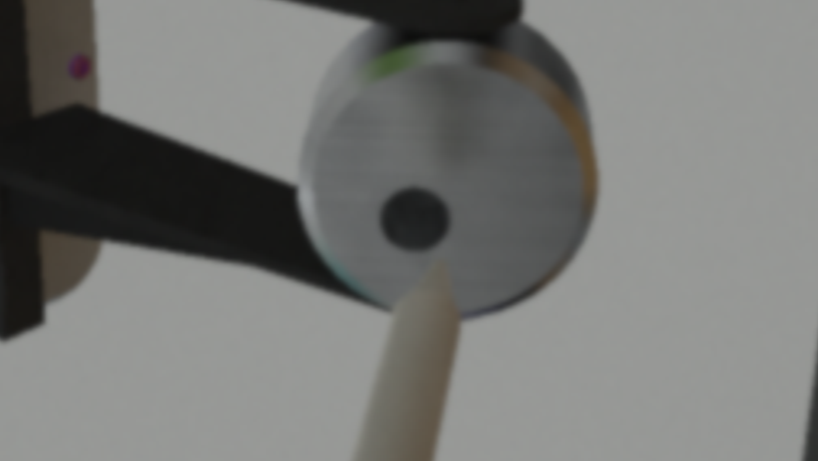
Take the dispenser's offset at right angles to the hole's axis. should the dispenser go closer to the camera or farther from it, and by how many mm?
farther from the camera, 1.0 mm
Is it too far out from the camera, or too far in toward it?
Too far in toward the camera, 1.0 mm.
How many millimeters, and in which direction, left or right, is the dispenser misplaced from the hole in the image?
4.0 mm, right
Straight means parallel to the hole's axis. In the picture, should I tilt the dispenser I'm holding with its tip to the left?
Yes
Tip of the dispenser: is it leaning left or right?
Right.
